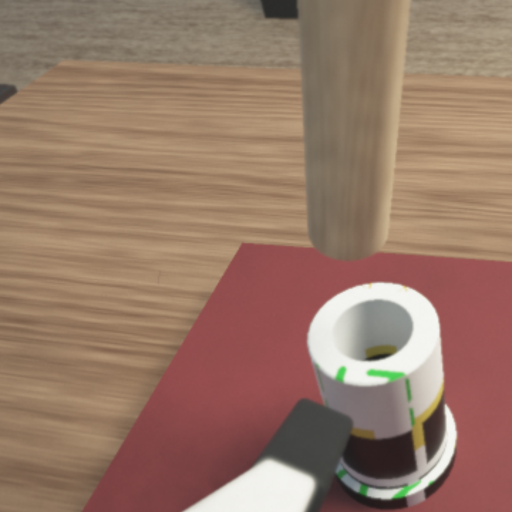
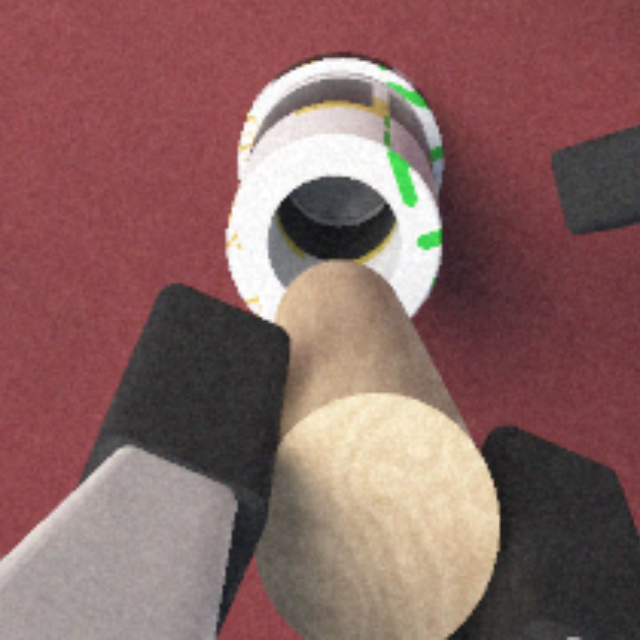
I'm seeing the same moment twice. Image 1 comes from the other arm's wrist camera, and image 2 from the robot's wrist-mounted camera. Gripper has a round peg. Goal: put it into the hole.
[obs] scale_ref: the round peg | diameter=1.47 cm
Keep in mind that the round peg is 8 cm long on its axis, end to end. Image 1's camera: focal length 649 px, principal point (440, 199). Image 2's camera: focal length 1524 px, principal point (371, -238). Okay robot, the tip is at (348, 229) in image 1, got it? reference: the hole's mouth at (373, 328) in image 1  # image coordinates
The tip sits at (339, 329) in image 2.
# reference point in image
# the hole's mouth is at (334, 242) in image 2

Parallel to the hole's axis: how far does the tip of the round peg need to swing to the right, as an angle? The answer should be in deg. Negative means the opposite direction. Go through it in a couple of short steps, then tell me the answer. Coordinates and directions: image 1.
Tip at (348, 229)
30 mm back along its center line: (351, 100)
If it were straight, that would be at (321, 83)
The difference has a component of 26.8 px to the right
At about 6.54 px/mm, that's 26.8 / 6.54 = 4.1 mm
Its tail end leans asin(4.1 / 30) = 8° that way, so its tip points to the left
Answer: 8
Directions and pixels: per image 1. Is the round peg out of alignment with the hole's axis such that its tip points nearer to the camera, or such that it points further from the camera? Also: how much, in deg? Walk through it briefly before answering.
If it were straight, the round peg would be seen about 51° from end-on
It's seen about 41° from end-on
Its tail end leans 51 - 41 = 10° nearer to the camera, so its tip points further from the camera
Answer: further, 10°
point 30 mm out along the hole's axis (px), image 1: (353, 220)
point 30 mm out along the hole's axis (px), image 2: (327, 329)
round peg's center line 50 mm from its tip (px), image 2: (356, 421)
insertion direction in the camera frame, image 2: [0.00, 0.00, 1.00]
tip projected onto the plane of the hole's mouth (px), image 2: (344, 247)
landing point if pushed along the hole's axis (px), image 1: (367, 332)
